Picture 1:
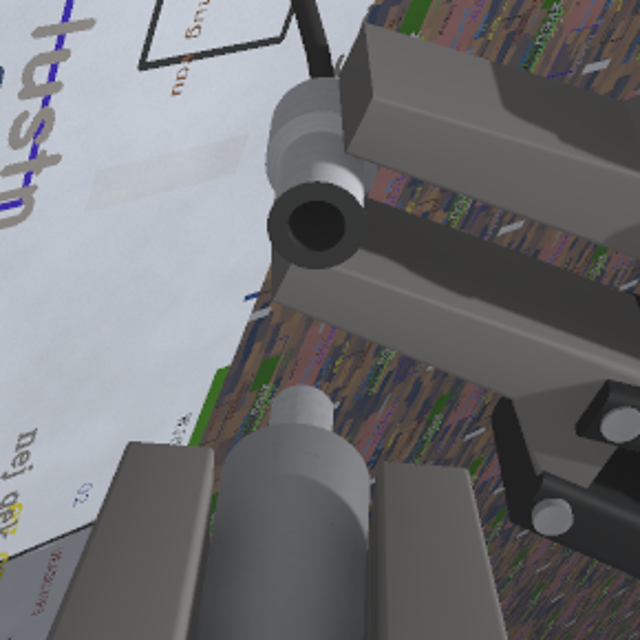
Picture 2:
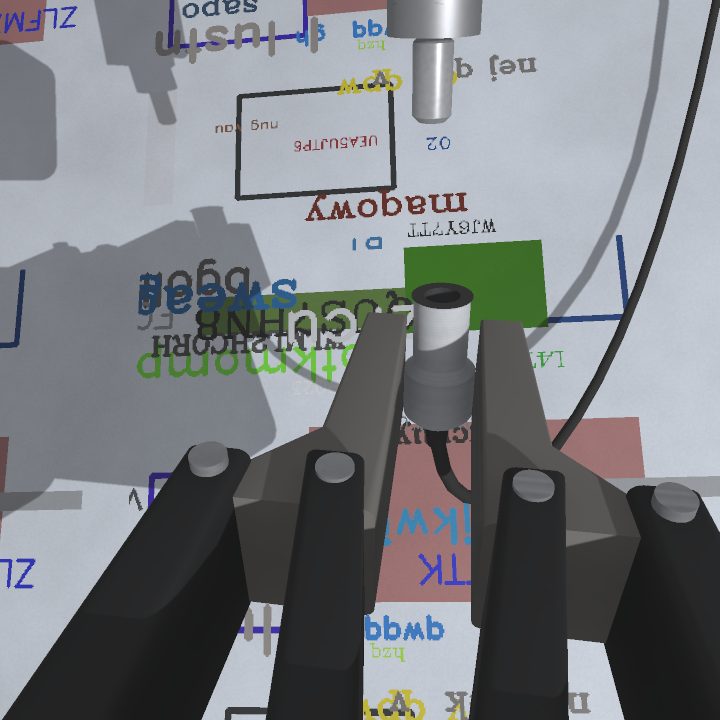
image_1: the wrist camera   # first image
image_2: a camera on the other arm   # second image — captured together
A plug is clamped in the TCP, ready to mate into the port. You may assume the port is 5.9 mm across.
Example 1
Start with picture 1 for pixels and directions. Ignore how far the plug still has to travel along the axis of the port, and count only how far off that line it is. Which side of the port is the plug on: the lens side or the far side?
the far side
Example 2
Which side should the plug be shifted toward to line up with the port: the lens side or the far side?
the lens side
